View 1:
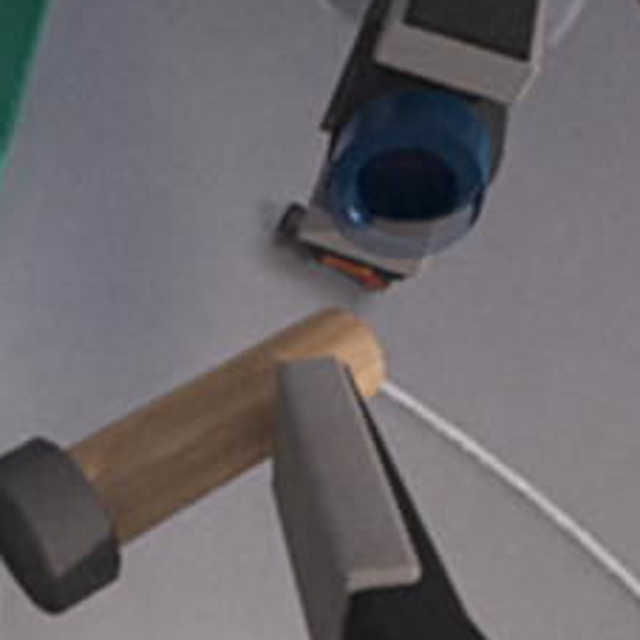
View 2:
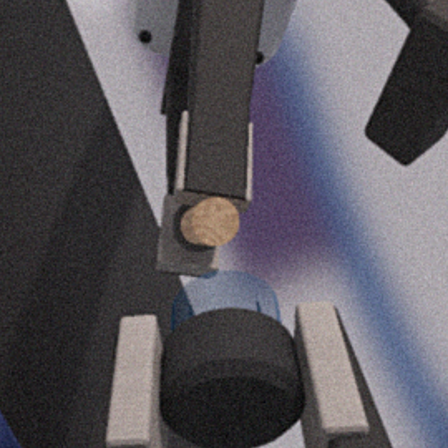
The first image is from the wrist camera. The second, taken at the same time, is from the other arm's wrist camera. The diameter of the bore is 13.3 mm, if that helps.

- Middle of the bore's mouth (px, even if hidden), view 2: [224, 312]
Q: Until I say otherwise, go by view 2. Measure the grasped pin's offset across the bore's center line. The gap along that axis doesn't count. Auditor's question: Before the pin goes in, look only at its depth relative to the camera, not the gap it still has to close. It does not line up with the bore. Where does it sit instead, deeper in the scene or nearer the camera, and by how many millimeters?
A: Deeper in the scene, 1.8 mm
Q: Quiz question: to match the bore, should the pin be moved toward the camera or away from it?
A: Toward it
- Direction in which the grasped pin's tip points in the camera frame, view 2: [0.07, 0.18, -0.98]
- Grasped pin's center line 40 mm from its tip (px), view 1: [37, 530]
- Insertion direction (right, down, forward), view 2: [-0.01, 0.71, -0.70]
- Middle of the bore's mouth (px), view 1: [401, 195]
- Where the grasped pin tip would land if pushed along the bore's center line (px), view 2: [222, 319]
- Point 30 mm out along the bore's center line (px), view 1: [365, 337]
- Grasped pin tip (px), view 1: [344, 353]
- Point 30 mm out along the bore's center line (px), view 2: [218, 222]
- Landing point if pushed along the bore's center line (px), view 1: [387, 194]
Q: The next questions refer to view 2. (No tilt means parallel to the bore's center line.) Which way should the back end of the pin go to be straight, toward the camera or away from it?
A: Toward the camera, by 34°.
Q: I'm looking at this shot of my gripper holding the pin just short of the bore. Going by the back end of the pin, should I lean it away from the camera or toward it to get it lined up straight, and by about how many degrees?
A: Toward the camera, 34°
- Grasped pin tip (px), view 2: [215, 221]
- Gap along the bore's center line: 33.1 mm
